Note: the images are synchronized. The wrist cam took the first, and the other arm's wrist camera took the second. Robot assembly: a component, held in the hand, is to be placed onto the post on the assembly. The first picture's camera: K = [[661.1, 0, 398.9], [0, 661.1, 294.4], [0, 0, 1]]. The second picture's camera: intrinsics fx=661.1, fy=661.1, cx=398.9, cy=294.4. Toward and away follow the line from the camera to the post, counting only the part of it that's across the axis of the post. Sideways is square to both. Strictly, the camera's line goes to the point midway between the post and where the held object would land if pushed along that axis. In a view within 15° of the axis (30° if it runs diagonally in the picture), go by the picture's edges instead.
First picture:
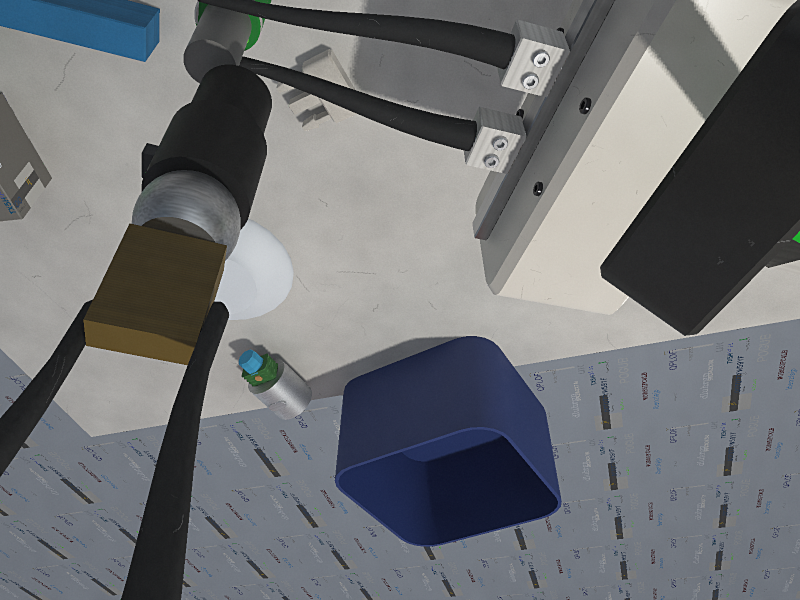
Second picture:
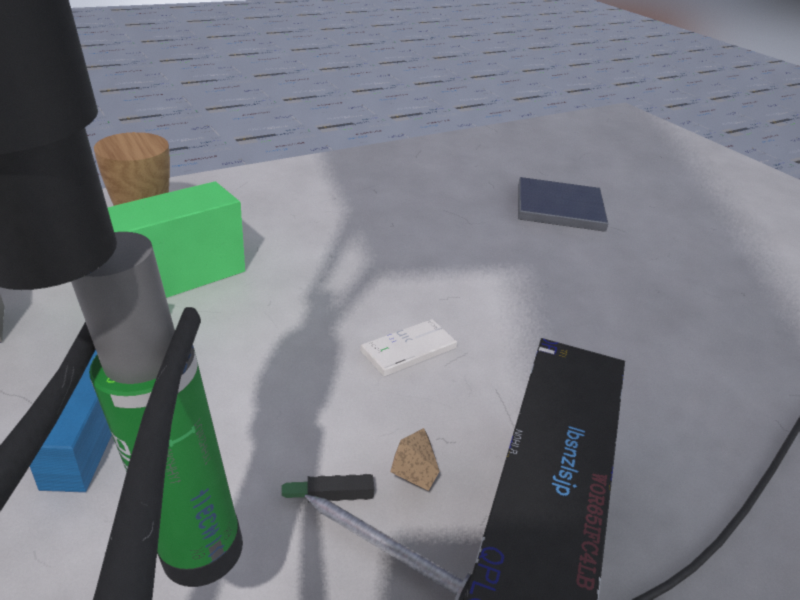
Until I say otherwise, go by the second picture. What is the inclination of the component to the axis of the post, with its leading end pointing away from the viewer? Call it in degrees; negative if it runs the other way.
-0.6

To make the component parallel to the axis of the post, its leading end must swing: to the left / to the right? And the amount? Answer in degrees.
right, 1.1°

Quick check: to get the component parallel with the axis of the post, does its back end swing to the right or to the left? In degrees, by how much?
left, 1.1°

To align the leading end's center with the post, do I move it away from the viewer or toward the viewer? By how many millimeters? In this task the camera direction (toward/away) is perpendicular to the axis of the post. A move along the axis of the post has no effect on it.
away, 5.3 mm

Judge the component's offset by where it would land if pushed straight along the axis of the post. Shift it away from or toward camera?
Away

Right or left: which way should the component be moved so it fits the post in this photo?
right

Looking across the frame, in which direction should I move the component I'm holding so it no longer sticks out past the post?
To the right.
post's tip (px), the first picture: (209, 64)
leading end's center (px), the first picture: (236, 97)
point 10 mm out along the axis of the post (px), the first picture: (202, 82)
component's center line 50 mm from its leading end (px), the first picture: (193, 207)
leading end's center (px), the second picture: (50, 254)
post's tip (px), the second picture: (109, 253)
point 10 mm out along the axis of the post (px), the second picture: (93, 204)
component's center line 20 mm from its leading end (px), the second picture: (10, 141)
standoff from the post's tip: 5.5 mm
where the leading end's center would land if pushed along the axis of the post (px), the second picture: (60, 281)
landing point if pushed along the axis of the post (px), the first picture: (239, 87)

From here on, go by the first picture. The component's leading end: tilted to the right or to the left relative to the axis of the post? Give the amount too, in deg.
right, 1.2°
